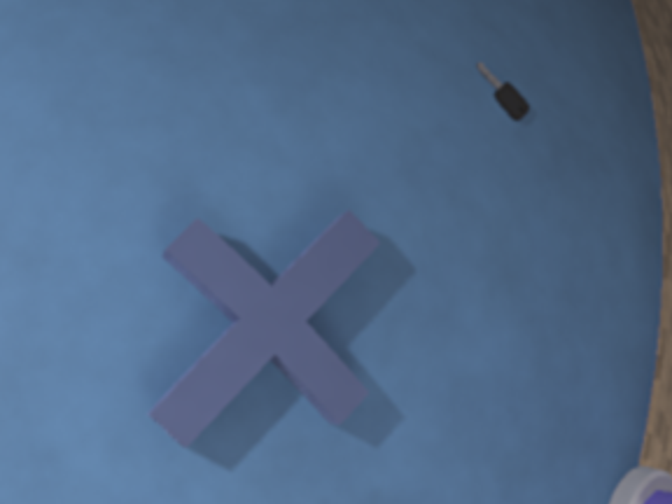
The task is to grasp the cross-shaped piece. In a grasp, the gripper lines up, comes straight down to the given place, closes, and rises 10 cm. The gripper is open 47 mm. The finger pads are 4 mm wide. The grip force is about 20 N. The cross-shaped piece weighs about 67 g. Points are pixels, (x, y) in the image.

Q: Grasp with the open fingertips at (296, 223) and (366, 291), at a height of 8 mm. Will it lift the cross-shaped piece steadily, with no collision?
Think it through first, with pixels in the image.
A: Way in: clear.
The fingers overlap it by 6 mm from their tips.
Width at the pads: 22 mm
Once gripped, the pads press on it head-on.
Weight: about 67 g
Center of mass: (269, 322), 48 mm horizontally from the middle of where it's gripped
The pads can hold that.
Answer: Yes
